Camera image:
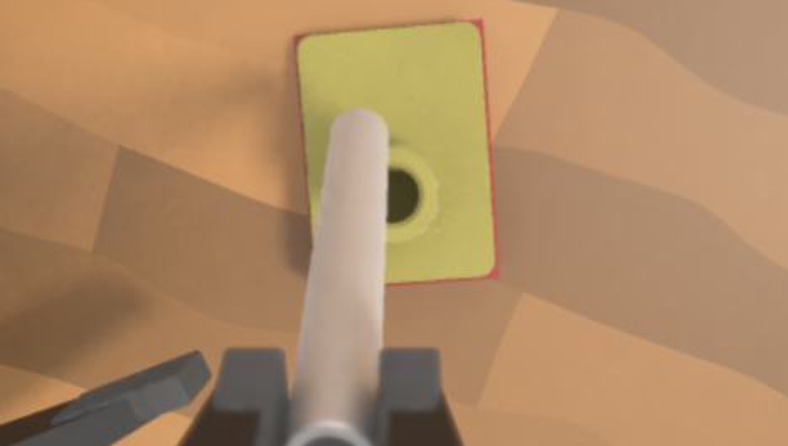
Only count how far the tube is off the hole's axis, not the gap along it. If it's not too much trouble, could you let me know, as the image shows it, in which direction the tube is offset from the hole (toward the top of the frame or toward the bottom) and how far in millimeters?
Toward the top of the frame, 11.3 mm
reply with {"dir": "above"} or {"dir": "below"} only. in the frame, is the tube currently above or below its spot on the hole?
{"dir": "above"}
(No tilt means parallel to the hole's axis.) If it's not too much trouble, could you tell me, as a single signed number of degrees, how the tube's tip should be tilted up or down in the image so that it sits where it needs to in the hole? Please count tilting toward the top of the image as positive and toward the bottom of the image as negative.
-29°
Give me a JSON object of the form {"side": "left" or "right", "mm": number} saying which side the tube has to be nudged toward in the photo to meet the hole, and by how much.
{"side": "right", "mm": 5.7}
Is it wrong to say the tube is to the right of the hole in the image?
Yes
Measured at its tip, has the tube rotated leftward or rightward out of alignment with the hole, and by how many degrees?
Leftward, 3°
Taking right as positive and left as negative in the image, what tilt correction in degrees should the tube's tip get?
3°
